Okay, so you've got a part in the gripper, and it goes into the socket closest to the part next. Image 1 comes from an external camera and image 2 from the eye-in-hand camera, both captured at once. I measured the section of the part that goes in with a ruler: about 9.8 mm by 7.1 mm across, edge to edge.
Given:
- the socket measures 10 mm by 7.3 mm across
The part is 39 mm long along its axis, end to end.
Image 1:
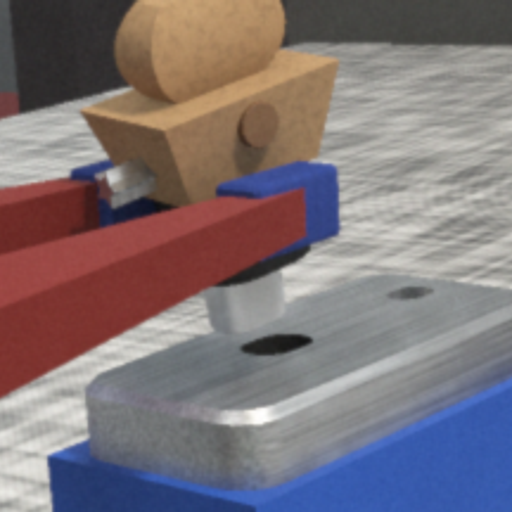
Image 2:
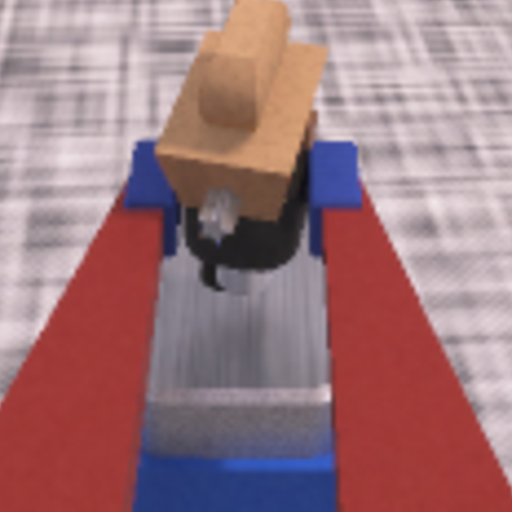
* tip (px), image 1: [248, 317]
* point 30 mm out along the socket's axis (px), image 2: [225, 71]
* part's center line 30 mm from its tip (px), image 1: [206, 69]
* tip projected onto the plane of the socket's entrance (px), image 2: [245, 307]
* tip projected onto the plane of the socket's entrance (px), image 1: [251, 364]

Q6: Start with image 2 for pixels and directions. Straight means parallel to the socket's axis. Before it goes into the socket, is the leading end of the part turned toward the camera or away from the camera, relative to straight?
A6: away

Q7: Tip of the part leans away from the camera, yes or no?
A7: Yes
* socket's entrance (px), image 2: [226, 268]
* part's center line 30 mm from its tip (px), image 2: [246, 85]
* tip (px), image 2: [245, 269]
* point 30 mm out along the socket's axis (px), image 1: [265, 97]

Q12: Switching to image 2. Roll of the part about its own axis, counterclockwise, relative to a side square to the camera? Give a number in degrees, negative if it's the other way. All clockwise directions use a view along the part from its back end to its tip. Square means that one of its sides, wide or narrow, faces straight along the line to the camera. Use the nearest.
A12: -14

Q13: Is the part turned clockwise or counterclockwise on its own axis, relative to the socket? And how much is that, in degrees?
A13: clockwise, 13°

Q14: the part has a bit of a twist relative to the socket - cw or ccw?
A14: cw

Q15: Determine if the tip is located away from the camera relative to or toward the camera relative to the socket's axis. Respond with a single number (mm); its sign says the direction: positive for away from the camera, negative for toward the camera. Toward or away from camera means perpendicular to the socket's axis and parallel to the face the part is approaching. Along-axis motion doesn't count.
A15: -8

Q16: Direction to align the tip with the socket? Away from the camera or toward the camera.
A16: away
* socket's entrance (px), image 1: [276, 344]

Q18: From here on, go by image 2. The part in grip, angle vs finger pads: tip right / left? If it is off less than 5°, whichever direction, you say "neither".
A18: neither

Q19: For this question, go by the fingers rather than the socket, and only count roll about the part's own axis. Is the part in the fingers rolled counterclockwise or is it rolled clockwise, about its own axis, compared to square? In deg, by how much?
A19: clockwise, 13°
